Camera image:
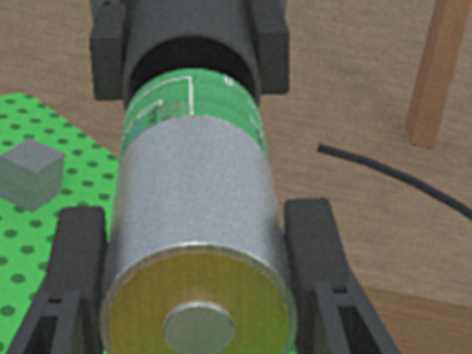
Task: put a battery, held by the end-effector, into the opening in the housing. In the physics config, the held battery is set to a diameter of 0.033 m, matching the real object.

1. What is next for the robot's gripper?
It's lined up and straight, so slide it straight in.

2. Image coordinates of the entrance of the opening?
[191, 94]

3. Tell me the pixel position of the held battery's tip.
[192, 130]

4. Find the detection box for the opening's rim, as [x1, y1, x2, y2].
[127, 35, 255, 150]

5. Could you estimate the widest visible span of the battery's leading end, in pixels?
138 px

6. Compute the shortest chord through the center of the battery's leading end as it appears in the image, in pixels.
121 px

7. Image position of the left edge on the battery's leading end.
[123, 133]

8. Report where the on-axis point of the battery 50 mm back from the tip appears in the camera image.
[196, 279]

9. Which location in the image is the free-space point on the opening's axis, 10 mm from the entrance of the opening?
[192, 114]

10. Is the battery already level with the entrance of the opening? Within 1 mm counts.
no

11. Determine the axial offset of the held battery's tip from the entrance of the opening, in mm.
17.7 mm

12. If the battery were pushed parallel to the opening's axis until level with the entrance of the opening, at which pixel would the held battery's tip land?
[191, 94]

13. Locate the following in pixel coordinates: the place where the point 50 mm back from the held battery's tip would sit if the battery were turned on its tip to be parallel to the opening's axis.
[197, 279]

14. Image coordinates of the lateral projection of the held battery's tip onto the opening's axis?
[192, 130]
